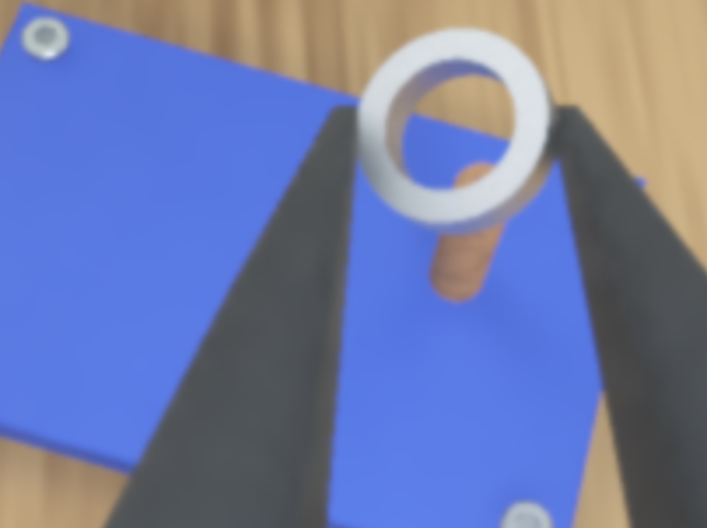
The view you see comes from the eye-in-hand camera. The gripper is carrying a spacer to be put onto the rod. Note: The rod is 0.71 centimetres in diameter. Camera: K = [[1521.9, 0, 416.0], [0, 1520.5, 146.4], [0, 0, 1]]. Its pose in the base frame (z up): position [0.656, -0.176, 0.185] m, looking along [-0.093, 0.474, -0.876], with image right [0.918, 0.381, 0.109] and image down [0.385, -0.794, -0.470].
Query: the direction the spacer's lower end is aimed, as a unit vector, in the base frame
[0.34, 0.32, -0.88]
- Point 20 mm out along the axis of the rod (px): (513, 103)
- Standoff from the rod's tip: 10.7 mm
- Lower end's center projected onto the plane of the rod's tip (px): (452, 183)
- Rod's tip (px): (484, 190)
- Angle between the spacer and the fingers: 43°

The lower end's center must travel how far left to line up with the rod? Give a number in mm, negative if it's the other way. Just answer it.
-3.7
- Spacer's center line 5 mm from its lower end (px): (450, 125)

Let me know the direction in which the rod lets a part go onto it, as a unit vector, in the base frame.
[0.00, 0.00, -1.00]

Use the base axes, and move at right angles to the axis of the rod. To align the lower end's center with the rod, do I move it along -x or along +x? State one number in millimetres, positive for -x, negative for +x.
-3.6
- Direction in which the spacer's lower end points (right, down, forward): [0.34, 0.29, 0.89]

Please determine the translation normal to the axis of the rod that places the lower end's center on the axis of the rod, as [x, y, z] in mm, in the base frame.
[3.6, 0.8, 0.0]

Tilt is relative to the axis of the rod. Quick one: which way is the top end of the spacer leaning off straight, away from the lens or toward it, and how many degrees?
Toward the lens, 18°

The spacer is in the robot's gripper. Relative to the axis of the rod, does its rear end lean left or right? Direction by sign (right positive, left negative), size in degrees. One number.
-22

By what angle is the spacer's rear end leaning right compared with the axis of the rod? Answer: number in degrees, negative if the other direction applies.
-22
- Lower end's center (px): (465, 139)
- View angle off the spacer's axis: 25°
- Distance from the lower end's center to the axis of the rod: 3.7 mm
